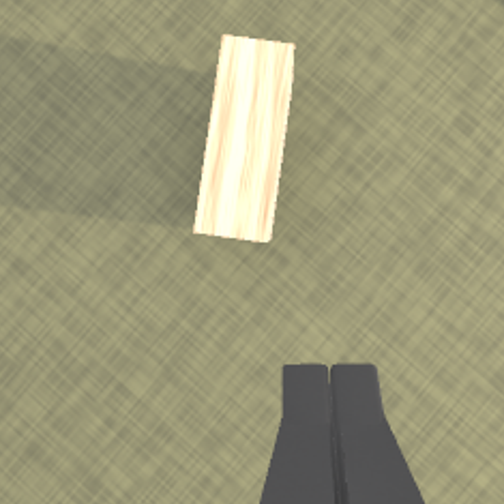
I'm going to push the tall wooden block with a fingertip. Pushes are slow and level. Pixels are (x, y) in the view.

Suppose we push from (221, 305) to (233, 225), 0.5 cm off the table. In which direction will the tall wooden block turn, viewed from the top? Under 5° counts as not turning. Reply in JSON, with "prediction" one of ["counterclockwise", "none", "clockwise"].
{"prediction": "none"}
